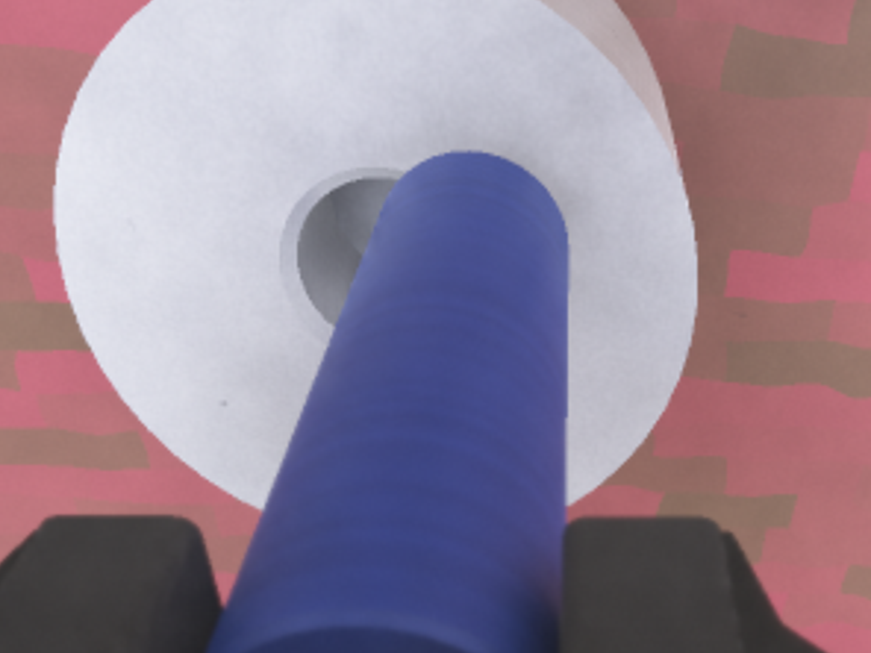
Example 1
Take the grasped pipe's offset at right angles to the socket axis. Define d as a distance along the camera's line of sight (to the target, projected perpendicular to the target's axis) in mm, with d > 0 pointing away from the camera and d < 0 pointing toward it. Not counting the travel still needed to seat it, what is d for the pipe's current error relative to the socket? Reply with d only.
-10.9
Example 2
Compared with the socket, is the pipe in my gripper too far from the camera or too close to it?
It's too close to the camera.
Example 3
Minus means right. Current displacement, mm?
-9.6 mm
